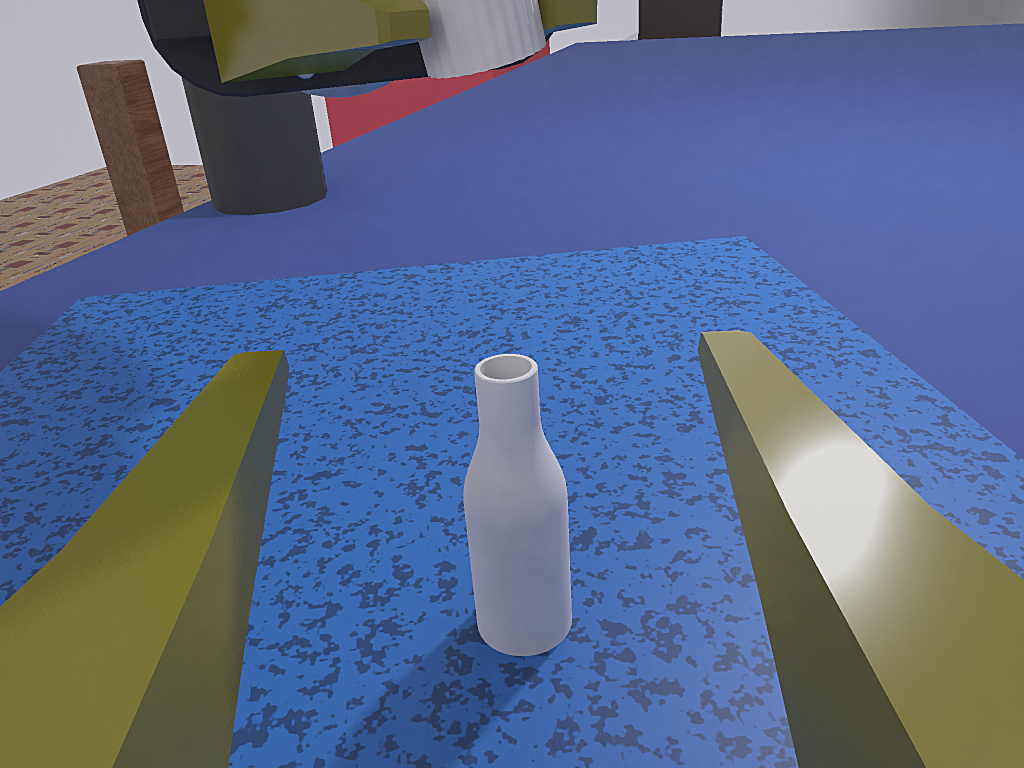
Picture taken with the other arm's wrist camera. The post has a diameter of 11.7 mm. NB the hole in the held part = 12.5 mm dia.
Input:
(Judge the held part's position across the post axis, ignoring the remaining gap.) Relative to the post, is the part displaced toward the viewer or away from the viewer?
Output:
Toward the viewer
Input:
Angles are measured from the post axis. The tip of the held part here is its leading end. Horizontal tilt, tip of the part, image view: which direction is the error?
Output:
Right
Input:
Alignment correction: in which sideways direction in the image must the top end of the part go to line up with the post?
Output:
Right
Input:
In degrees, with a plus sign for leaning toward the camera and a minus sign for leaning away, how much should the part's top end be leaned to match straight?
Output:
-4°
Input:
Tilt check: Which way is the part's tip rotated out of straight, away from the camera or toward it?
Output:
The tip is rotated 4° away from the camera.
